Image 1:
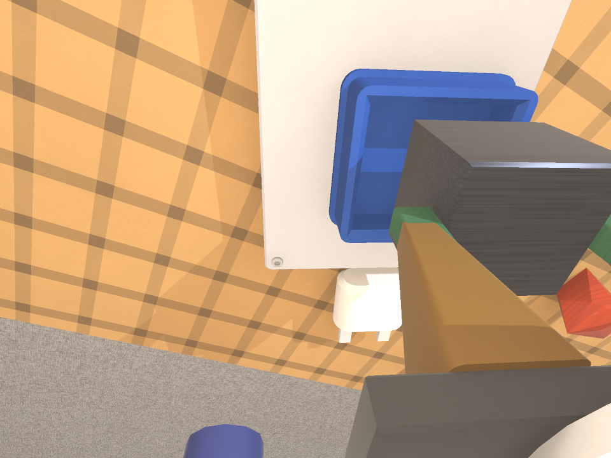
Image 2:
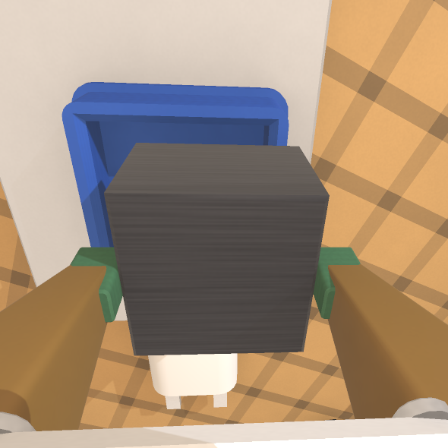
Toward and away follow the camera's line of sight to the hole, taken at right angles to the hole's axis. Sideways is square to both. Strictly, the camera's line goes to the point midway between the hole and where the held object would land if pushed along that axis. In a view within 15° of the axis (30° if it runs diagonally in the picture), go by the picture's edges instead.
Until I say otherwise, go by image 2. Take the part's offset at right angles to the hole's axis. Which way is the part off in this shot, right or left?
It's off to the right.
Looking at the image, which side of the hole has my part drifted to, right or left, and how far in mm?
Right, 9.8 mm
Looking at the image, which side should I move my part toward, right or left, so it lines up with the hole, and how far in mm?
Left, 9.8 mm
